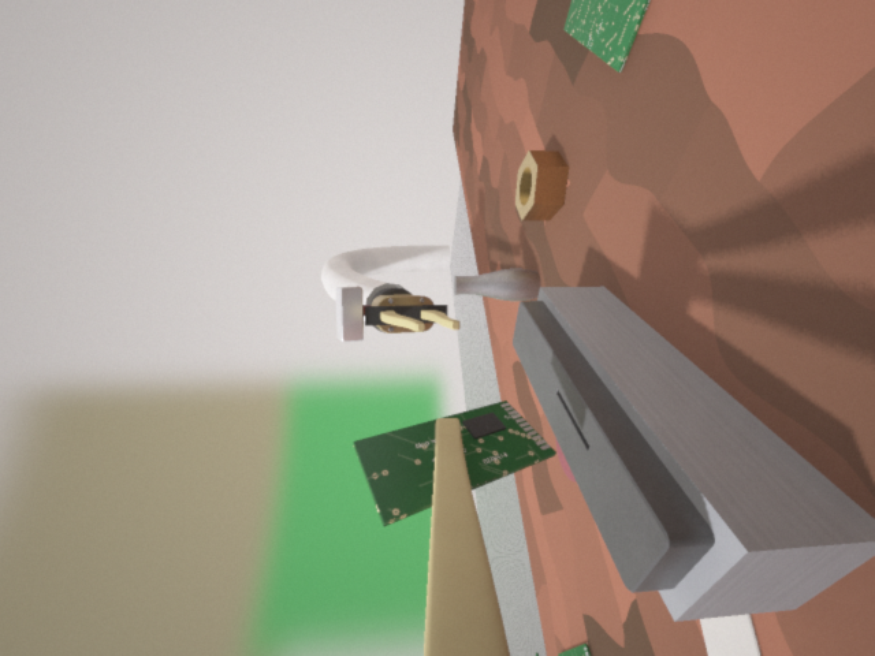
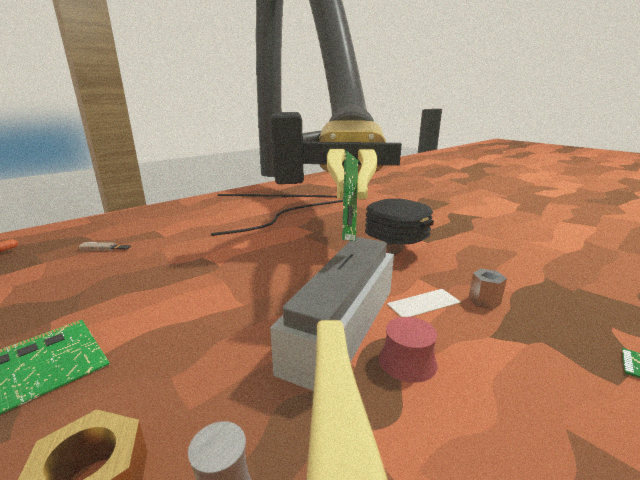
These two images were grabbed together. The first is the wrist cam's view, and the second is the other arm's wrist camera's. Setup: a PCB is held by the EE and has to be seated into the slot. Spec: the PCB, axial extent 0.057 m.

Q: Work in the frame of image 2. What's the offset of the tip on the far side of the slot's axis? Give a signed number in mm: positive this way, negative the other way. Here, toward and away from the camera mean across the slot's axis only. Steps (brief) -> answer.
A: Image 2: tip at [349, 240], slot at [345, 261]
Image 1: tip at [529, 425], slot at [571, 417]
Let g be the gap along the axis, d the offset away from image 2's camera, and s the offset to the right in image 2
s ≈ 2.0 mm
In image 2 it looks 13.8 mm out along the axis: 0.9 g + 0.44 d = 13.8
In image 1 it looks 13.6 mm out along the axis: 0.9 g - 0.38 d + 0.2 s = 13.6
Solving: g = 15.0 mm, d = 0.7 mm
Final answer: 0.7
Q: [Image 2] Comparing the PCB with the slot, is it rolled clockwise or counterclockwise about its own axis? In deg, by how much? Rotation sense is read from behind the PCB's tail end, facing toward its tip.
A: counterclockwise, 2°
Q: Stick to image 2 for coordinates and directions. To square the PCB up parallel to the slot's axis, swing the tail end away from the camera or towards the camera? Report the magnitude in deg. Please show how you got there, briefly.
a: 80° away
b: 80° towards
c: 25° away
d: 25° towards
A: If it were straight, the PCB would be seen about 67° from end-on
It's seen about 92° from end-on
Its tail end leans 92 - 67 = 25° away from the camera, so its tip points towards the camera
Final answer: d
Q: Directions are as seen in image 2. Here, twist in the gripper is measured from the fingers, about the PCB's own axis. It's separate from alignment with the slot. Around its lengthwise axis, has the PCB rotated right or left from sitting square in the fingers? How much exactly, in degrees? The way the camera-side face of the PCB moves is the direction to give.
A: left, 19°
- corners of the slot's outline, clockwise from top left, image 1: [557, 389], [589, 446], [587, 450], [556, 393]
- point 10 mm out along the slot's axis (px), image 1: [542, 418]
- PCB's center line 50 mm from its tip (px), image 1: [390, 471]
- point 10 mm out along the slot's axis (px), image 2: [346, 247]
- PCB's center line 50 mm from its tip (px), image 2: [351, 165]
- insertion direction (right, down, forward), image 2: [0.00, 0.92, 0.39]
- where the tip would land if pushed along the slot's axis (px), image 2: [348, 260]
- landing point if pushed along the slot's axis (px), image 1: [571, 423]
